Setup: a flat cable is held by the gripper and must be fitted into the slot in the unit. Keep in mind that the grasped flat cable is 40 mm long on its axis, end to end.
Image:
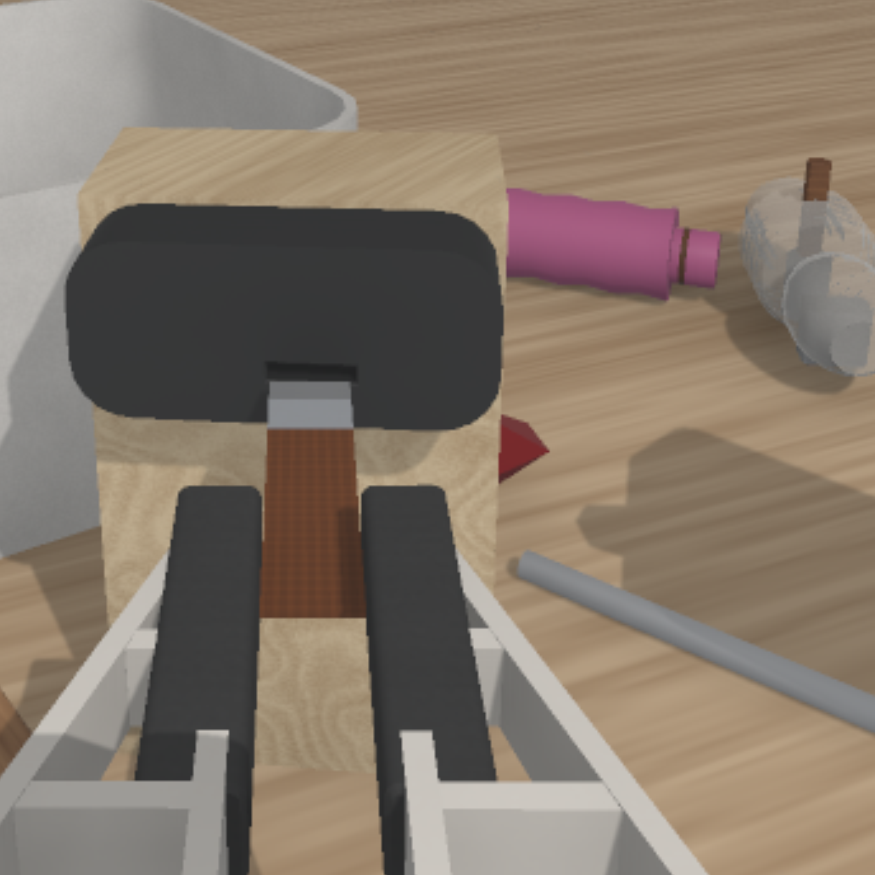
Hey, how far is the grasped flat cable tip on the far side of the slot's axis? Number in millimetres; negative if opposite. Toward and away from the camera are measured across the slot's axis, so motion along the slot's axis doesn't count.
1
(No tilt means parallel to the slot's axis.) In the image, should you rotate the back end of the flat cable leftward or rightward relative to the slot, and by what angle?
Leftward, 5°
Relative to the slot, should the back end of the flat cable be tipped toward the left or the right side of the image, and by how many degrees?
Toward the left side, 5 degrees
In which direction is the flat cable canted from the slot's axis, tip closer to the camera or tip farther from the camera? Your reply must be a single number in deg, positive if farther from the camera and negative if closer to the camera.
1
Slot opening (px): (311, 373)
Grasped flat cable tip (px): (309, 385)
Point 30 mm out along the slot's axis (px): (285, 526)
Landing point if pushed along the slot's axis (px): (311, 377)
